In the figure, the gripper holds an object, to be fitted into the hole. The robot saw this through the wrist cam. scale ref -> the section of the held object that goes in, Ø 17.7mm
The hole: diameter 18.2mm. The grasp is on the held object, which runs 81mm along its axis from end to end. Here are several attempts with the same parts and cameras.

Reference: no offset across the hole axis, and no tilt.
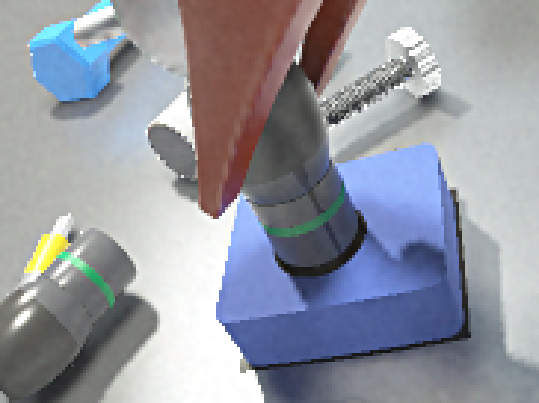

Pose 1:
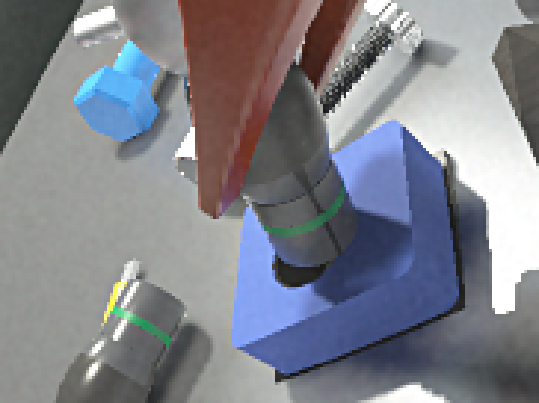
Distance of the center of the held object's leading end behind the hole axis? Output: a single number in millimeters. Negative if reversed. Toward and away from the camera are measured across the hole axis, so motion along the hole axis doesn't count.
-4.4
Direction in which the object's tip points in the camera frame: [0.44, 0.73, 0.52]

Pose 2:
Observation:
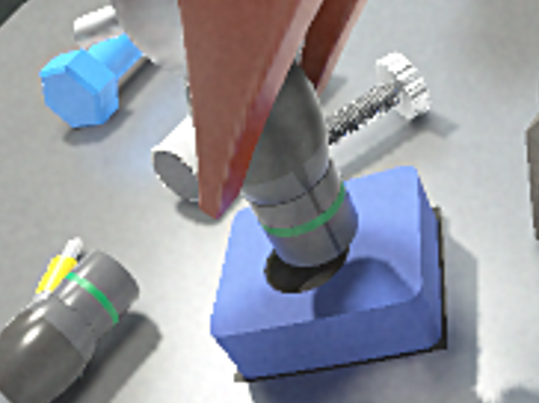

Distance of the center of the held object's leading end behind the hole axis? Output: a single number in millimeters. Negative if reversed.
-6.0
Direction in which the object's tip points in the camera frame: [0.44, 0.73, 0.52]

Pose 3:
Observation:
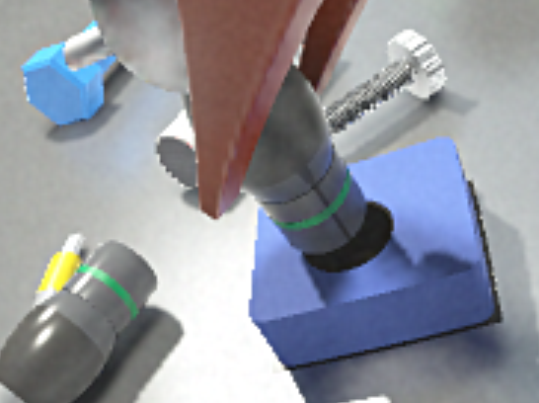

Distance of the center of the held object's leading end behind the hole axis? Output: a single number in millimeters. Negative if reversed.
+2.5
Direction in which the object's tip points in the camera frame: [0.51, 0.63, 0.58]

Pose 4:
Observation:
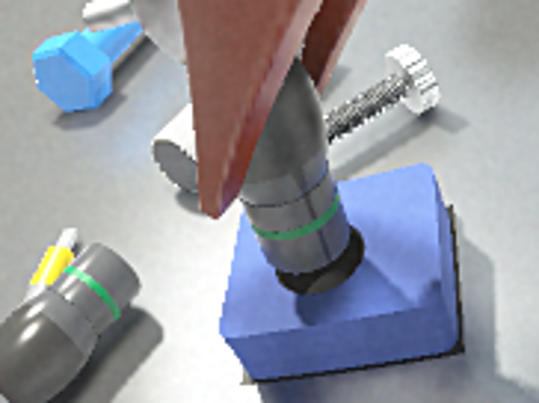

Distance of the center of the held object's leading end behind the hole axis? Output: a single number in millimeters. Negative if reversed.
-2.4
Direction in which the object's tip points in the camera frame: [0.36, 0.79, 0.50]
